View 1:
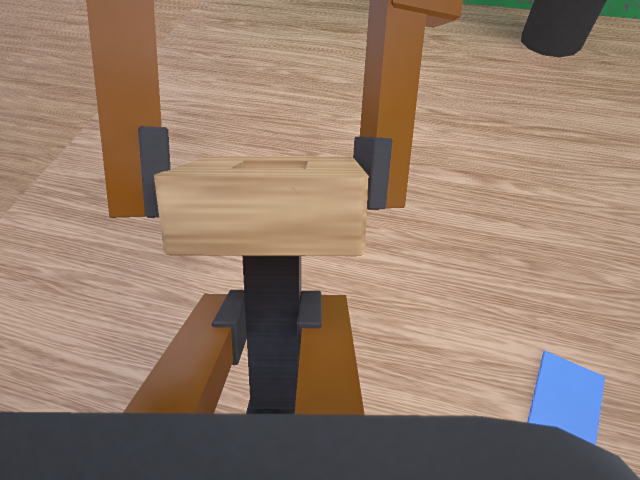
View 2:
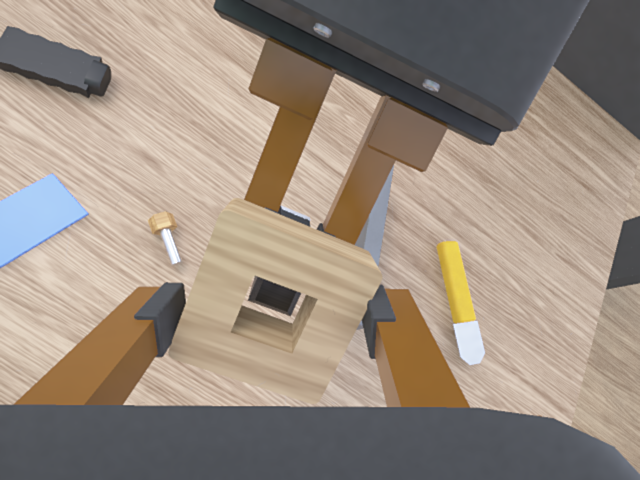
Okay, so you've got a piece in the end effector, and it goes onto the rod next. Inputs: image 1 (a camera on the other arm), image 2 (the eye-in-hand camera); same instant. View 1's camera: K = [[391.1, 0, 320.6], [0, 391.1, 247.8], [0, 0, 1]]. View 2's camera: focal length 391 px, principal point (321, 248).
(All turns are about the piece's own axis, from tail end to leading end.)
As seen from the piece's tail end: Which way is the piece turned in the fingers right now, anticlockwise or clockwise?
clockwise

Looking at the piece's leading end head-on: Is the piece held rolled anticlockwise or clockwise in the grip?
anticlockwise

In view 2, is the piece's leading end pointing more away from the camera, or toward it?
away
